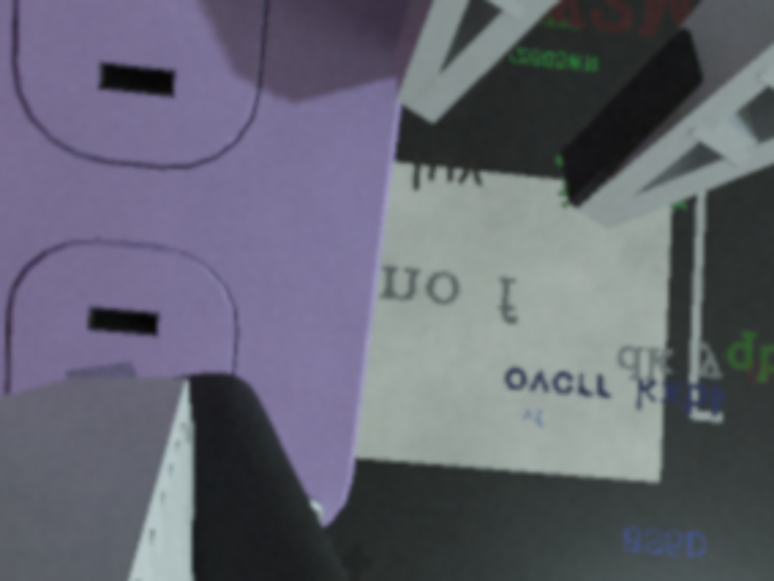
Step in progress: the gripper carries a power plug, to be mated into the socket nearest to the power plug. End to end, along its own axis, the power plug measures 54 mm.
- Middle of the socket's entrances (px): (120, 372)
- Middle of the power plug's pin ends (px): (105, 428)
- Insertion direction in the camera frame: [-0.09, -0.43, 0.90]
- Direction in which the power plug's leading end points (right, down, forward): [-0.33, -0.44, 0.84]
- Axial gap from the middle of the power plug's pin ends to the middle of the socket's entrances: 22.4 mm
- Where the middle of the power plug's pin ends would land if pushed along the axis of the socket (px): (127, 333)
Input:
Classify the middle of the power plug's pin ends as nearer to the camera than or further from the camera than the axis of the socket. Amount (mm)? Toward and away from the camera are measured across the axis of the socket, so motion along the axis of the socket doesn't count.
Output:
5.0 mm nearer
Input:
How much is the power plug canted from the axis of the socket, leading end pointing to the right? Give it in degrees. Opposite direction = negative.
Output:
-14
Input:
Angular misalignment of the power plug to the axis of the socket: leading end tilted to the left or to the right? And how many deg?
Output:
14 deg left
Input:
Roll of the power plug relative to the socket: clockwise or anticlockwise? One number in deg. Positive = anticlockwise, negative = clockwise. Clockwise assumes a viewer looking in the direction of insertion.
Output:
8
